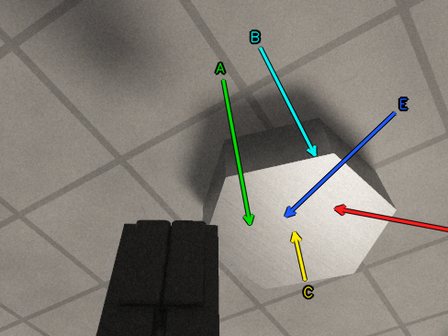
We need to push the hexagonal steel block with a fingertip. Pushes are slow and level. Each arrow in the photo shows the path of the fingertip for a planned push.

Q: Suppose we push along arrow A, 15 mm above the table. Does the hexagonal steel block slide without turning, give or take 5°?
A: No
